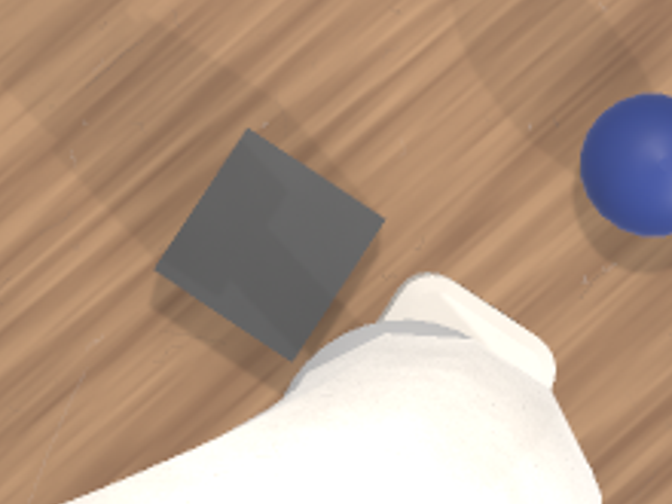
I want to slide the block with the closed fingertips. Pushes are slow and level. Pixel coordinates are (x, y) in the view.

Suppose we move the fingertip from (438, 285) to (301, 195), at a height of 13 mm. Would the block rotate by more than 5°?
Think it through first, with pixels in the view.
In the view, it goes mostly left.
The center of mass is at (270, 242).
The push's line passes above the center of mass.
Pushing left, above the center of mass, turns it counterclockwise.
Answer: Yes.
